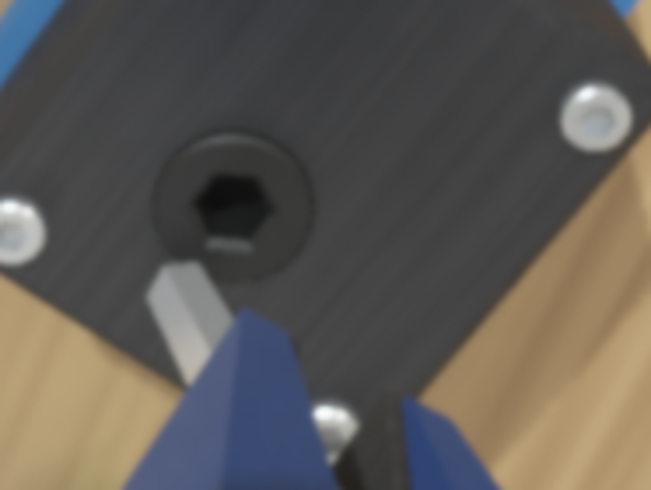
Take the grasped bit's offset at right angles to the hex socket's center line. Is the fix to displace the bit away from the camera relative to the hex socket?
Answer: No
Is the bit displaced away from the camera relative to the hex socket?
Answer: Yes
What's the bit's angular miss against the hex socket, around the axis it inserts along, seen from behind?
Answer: 5 degrees counterclockwise
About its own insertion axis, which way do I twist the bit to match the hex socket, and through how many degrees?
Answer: Clockwise, through 5 degrees.
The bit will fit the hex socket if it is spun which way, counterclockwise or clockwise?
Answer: clockwise
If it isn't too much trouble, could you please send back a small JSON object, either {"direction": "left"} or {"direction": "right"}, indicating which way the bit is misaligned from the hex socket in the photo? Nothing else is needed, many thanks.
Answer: {"direction": "left"}
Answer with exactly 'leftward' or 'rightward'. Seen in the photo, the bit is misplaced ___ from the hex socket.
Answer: leftward
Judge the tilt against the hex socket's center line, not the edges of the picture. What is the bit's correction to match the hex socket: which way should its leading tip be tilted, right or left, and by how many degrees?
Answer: Right, 14 degrees
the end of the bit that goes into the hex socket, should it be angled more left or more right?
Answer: right
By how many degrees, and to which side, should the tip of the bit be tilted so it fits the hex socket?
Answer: 14° to the right
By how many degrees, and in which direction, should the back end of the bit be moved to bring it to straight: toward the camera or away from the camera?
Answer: 14°, away from the camera
